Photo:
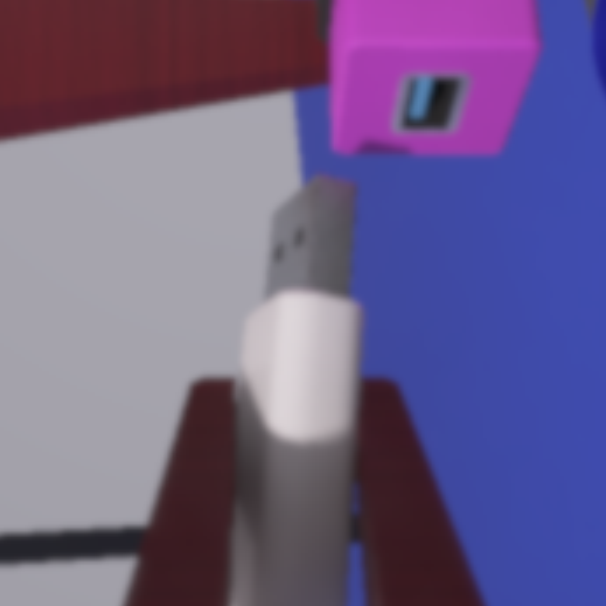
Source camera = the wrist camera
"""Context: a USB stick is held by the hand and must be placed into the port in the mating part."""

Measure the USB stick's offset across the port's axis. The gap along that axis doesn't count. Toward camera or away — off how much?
5.4 mm away from the camera.

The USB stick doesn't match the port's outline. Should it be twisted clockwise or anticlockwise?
anticlockwise

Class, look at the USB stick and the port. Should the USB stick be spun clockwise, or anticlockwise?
anticlockwise

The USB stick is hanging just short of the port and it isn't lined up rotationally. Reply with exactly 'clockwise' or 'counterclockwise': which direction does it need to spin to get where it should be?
counterclockwise

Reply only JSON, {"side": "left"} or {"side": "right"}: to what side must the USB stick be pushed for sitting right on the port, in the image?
{"side": "right"}

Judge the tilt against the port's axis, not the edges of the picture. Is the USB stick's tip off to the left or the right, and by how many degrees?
The right, 5.2°

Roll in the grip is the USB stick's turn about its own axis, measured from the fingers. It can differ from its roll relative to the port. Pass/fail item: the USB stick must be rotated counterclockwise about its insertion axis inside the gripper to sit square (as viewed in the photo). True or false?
True

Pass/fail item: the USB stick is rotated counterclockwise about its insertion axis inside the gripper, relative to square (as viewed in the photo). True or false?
False

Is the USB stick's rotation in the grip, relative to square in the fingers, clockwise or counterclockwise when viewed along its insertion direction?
Clockwise

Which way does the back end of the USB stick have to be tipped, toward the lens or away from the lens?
Away from the lens

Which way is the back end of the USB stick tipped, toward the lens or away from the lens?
Toward the lens

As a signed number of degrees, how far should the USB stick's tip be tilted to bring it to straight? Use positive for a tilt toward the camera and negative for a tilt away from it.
+2.0°
